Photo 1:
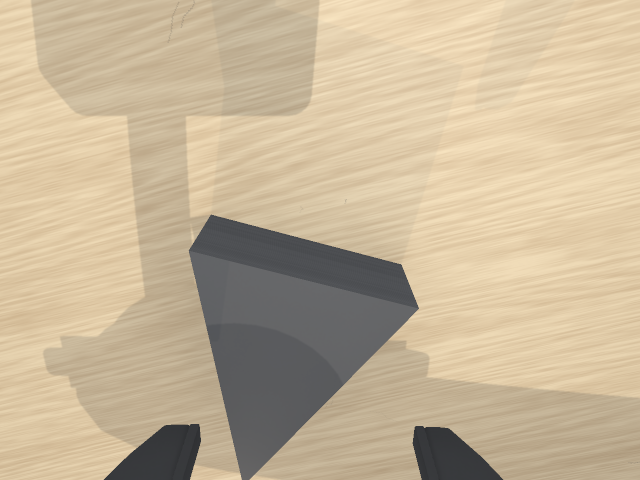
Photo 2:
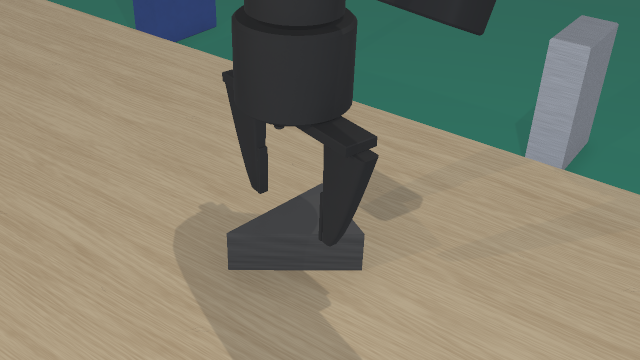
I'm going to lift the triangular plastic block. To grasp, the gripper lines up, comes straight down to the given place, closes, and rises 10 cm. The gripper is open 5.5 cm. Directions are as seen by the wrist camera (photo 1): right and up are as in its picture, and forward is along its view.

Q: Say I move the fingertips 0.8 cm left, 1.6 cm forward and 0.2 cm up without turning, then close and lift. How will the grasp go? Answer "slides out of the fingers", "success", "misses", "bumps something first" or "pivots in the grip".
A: success

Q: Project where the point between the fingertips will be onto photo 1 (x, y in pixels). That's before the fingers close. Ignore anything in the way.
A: [282, 403]
